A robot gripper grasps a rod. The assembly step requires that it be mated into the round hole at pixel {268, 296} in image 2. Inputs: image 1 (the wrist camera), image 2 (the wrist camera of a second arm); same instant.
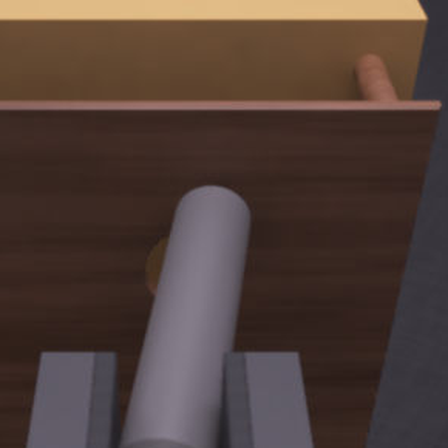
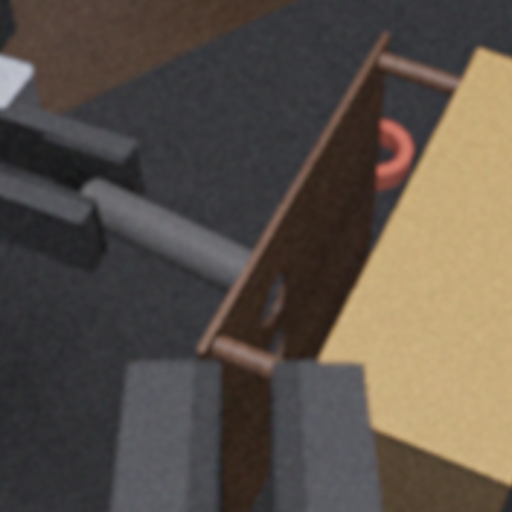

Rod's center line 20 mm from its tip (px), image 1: (197, 299)
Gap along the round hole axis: 1 mm
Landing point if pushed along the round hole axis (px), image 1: (213, 212)
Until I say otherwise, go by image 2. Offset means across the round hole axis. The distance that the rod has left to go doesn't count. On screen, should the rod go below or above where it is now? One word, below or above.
below
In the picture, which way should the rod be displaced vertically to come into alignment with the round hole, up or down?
Down
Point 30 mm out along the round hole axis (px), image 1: (192, 397)
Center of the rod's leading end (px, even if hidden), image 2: (258, 281)
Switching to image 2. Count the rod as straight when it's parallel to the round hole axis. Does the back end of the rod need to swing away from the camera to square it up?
No
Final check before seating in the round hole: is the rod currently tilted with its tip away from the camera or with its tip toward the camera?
It is tilted with its tip 7° toward the camera.
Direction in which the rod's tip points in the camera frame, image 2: [0.83, 0.47, -0.32]
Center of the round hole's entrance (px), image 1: (189, 270)
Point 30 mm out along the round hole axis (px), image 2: (161, 256)
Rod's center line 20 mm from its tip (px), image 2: (189, 247)
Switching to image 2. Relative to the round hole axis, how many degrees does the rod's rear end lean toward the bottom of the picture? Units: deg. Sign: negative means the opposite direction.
-5
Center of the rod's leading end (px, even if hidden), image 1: (213, 215)
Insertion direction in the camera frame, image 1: [0.00, -0.71, 0.71]
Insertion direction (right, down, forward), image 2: [0.90, 0.38, -0.22]
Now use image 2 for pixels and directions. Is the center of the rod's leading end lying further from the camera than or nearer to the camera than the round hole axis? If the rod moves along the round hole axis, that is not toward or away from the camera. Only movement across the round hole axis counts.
Nearer
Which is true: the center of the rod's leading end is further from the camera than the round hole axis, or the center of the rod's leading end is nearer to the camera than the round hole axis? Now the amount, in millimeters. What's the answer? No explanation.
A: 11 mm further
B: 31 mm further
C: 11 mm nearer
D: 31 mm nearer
C
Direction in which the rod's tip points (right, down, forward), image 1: [0.14, -0.74, 0.66]
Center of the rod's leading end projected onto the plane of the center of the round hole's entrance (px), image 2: (261, 282)
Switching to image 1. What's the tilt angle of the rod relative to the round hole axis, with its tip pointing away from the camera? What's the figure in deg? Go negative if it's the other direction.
-3
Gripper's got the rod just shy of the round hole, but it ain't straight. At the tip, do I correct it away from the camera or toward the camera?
Away
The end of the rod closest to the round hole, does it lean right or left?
It leans right.
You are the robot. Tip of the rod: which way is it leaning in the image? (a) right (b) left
a
